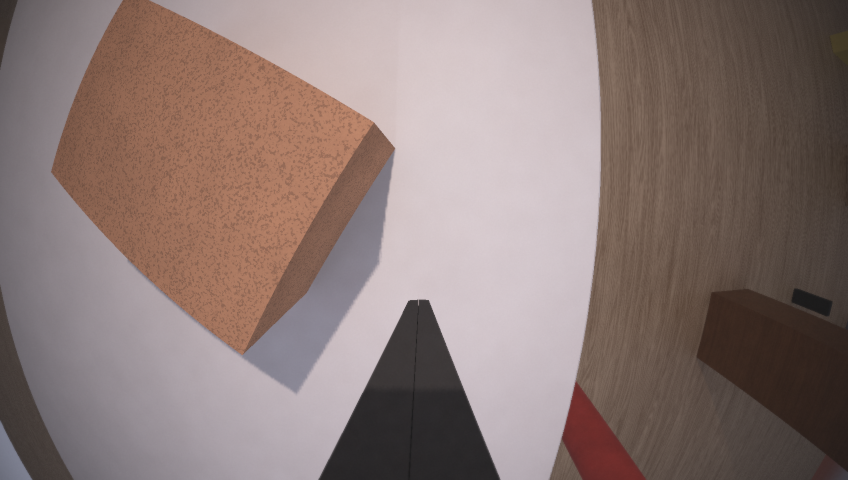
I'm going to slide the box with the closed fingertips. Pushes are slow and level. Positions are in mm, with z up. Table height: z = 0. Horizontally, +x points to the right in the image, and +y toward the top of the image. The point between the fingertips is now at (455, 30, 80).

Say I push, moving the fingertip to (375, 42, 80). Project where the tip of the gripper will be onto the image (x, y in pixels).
(226, 269)

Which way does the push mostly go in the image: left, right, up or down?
left

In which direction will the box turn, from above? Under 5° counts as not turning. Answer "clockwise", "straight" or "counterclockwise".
clockwise
